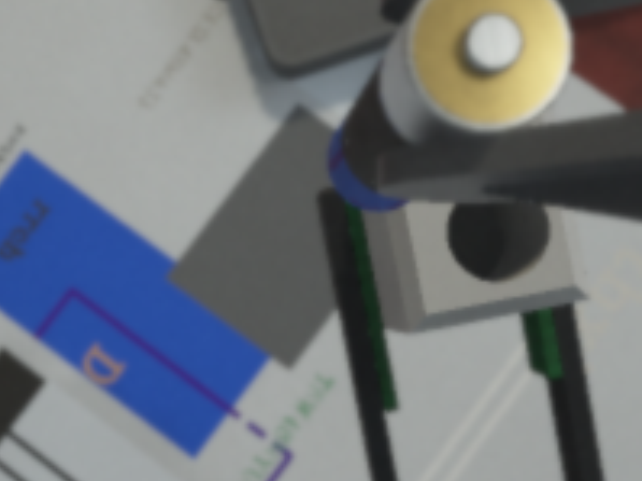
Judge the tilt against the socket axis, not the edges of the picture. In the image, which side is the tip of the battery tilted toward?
Left
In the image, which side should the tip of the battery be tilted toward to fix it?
Right
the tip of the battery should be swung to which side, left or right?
right
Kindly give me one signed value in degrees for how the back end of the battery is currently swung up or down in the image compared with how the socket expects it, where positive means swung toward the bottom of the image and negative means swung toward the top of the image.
-1.9°
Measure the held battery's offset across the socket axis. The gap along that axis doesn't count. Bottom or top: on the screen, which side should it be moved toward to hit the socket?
bottom
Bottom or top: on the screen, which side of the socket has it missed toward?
top
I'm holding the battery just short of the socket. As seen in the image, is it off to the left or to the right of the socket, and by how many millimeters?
To the left, 15.4 mm
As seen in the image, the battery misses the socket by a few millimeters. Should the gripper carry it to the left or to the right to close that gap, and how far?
To the right, 15.4 mm
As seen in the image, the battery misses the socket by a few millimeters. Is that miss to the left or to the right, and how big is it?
To the left, 15.4 mm
